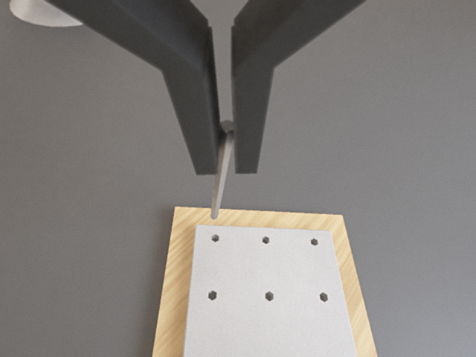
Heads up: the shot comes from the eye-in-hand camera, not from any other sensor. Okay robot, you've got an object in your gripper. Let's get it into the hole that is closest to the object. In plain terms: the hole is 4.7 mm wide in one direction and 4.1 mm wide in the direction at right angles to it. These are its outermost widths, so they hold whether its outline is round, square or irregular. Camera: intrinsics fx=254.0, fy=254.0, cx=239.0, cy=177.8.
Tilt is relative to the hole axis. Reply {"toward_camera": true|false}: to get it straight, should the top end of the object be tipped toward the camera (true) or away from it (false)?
{"toward_camera": false}
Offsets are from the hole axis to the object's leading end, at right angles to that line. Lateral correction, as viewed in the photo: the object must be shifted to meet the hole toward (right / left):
Right
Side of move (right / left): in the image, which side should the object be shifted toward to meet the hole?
Right
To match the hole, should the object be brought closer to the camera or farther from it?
Closer
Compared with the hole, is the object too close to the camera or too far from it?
Too far
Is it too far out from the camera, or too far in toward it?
Too far out from the camera, 8.8 mm.
